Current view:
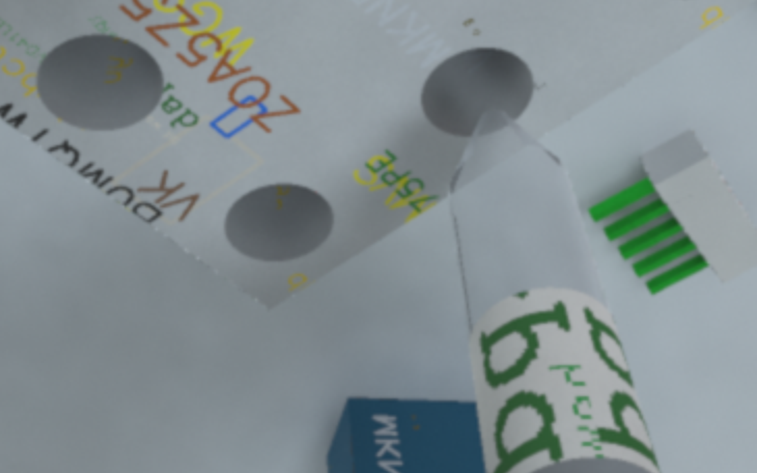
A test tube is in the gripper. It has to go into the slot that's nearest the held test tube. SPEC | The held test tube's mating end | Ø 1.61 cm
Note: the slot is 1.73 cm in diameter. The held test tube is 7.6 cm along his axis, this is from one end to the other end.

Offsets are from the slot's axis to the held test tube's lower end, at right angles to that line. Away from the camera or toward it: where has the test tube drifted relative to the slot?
Toward it
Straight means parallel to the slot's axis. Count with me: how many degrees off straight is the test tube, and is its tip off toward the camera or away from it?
5 degrees, away from the camera.
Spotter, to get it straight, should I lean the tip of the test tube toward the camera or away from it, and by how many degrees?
Toward the camera, 5°
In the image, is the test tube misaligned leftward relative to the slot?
No
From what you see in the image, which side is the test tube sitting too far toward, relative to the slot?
The right
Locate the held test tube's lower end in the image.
(493, 120)
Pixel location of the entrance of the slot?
(477, 93)
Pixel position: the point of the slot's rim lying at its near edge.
(464, 50)
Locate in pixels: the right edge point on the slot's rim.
(532, 76)
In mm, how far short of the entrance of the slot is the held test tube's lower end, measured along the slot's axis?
7.1 mm
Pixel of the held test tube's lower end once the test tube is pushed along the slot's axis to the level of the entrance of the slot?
(483, 88)
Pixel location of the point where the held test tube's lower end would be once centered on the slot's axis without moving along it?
(488, 125)
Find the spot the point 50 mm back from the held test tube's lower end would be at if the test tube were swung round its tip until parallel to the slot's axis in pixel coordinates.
(605, 464)
